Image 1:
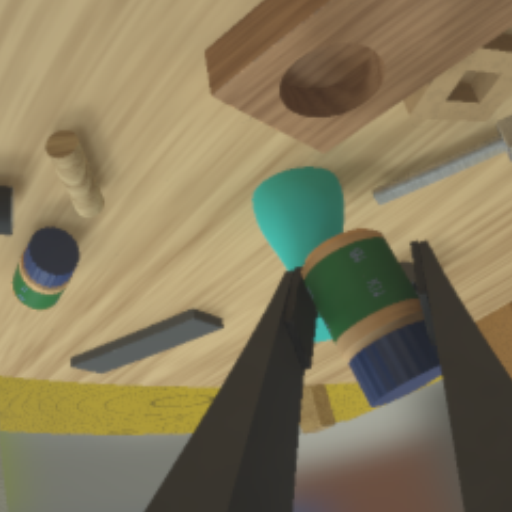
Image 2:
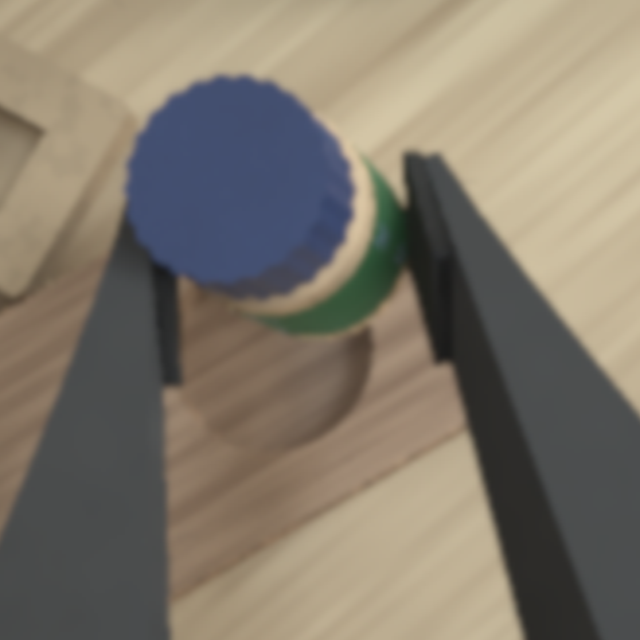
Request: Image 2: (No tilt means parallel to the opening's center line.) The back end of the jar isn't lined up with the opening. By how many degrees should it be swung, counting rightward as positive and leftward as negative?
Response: +11°
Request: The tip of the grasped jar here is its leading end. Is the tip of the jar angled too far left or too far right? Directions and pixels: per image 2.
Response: Too far right
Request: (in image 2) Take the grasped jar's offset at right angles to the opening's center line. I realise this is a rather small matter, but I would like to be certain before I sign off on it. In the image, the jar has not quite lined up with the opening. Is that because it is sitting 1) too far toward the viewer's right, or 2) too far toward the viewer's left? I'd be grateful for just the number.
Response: 1
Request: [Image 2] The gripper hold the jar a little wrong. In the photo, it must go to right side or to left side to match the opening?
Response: Left side
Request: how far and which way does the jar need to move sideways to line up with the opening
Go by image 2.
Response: 11.9 mm left
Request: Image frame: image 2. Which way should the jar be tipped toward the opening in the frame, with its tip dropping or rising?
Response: rising
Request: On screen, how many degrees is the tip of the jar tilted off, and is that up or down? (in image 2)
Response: 2°, down
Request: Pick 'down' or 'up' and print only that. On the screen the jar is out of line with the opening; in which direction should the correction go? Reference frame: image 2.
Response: down
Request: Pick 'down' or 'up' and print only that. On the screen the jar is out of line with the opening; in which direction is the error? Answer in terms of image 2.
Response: up
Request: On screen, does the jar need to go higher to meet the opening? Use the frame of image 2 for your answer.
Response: No
